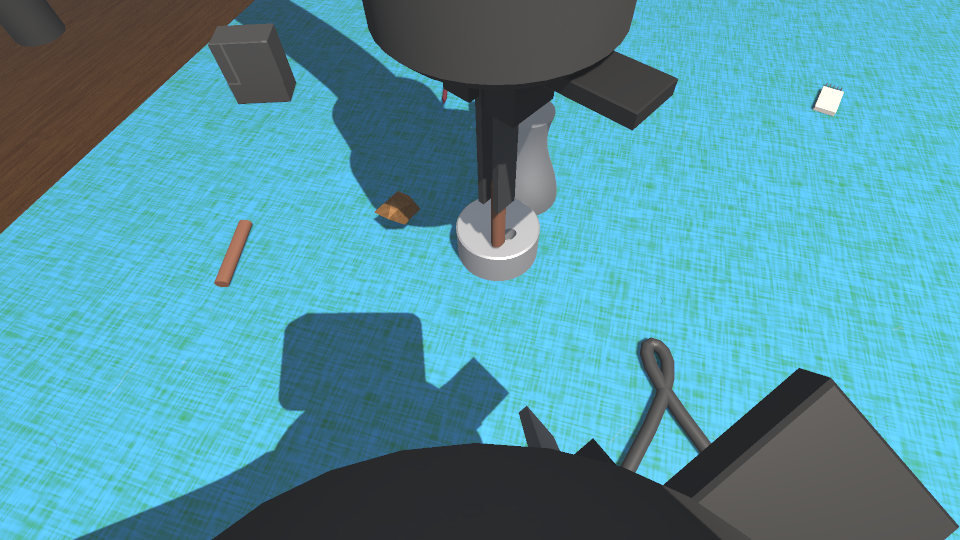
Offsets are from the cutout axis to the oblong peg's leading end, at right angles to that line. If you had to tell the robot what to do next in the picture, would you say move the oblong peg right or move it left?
I'd say move it right.
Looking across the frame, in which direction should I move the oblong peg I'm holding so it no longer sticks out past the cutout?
To the right.
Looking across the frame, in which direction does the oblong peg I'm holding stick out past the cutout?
To the left.
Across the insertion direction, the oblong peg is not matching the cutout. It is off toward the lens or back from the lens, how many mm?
Toward the lens, 7.3 mm.
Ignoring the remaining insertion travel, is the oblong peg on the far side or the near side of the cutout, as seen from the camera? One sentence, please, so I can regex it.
It is on the near side.
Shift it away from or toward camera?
Away
